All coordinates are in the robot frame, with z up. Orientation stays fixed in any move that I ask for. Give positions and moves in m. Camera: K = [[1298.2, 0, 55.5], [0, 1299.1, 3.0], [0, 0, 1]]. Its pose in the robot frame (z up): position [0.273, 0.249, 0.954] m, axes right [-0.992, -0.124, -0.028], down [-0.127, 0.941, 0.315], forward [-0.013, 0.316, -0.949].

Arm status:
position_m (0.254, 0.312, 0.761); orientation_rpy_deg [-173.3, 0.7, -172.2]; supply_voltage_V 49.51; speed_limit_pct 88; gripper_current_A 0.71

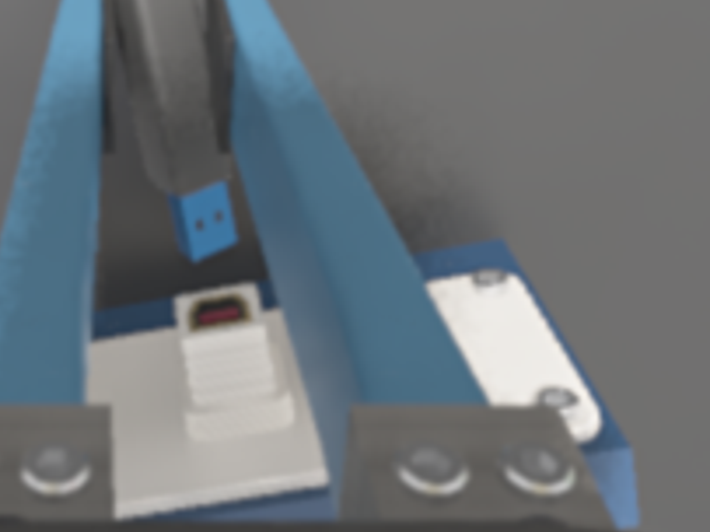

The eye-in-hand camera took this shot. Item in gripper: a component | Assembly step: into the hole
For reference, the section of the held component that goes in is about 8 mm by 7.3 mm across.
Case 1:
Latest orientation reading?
[-173.3, 0.7, -172.2]

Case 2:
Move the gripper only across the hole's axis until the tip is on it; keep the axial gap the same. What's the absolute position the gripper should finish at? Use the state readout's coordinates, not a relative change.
(0.254, 0.312, 0.756)
